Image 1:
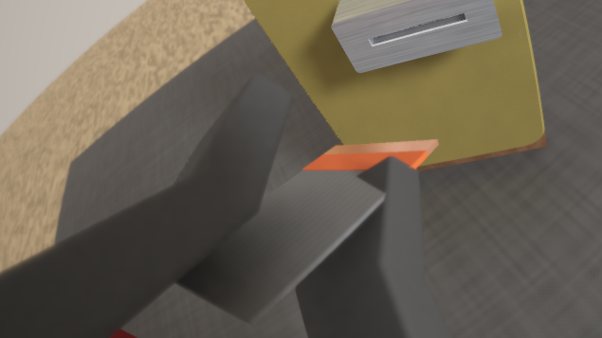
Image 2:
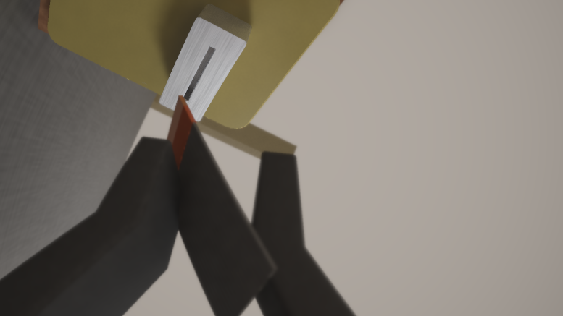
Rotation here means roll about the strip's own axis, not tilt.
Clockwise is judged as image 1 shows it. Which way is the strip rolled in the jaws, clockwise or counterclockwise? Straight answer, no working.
clockwise

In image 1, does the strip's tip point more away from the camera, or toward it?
away
